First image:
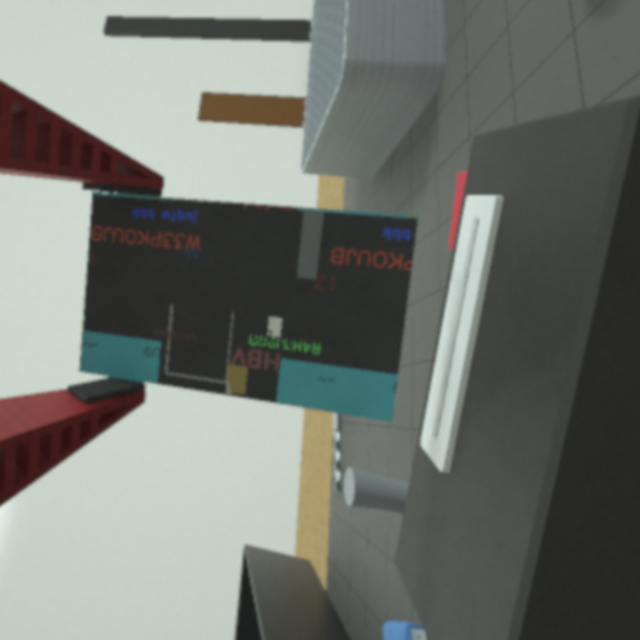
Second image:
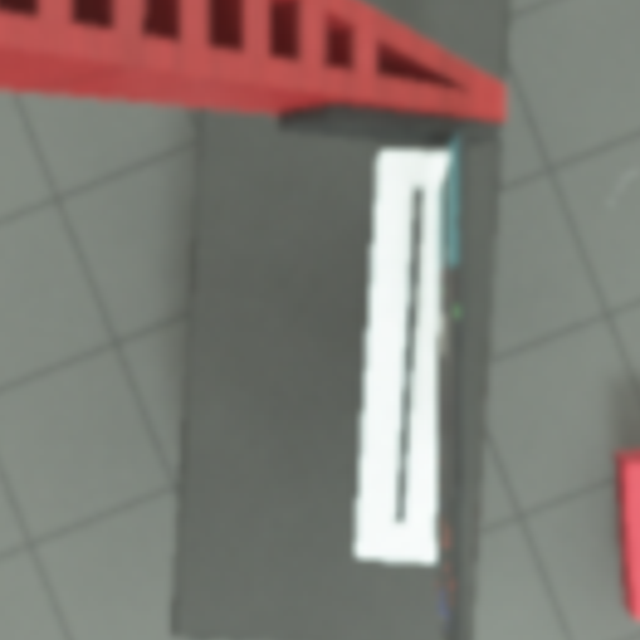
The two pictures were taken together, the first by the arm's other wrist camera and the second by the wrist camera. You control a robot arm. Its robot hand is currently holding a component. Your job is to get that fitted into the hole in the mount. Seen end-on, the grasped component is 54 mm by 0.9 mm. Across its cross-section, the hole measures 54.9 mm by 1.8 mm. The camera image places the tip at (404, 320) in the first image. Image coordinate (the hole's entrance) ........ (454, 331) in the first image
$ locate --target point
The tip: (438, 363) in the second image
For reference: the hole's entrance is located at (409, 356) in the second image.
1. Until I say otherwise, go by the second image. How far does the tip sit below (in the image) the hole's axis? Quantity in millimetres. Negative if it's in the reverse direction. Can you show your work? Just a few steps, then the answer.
Tip at (438, 363), hole at (409, 356)
Gap along the axis ≈ 9.5 mm
Pushed straight in, it lands at (437, 358)
Its miss has a component of 1.7 px toward the bottom of the picture
Scale that way ≈ 6.14 px/mm
Offset = 1.7 / 6.14 = 0.3 mm
Final answer: 0.3

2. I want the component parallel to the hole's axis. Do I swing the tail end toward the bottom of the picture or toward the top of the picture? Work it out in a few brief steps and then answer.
Tip at (438, 363)
50 mm back along its center line: (447, 389)
If it were straight, that would be at (446, 401)
The difference has a component of 11.7 px toward the top of the picture
At about 8.48 px/mm, that's 11.7 / 8.48 = 1.4 mm
Its tail end leans asin(1.4 / 50) = 2° that way, so its tip points toward the bottom of the picture
Final answer: down

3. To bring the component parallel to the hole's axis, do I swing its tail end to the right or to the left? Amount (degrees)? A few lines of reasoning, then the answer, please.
Tip at (438, 363)
50 mm back along its center line: (447, 389)
If it were straight, that would be at (446, 401)
The difference has a component of 0.9 px to the right
At about 8.5 px/mm, that's 0.9 / 8.5 = 0.1 mm
Its tail end leans asin(0.1 / 50) = 0° that way
Final answer: 0°
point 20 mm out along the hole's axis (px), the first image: (366, 318)
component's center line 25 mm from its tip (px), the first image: (302, 308)
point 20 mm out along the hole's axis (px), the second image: (408, 367)
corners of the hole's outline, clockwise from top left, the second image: (413, 190), (424, 191), (405, 521), (394, 520)
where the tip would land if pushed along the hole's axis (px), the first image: (446, 326)

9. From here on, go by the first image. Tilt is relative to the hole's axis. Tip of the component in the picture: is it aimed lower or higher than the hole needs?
higher

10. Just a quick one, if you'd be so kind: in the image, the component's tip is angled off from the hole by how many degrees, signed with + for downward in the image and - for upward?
-2°
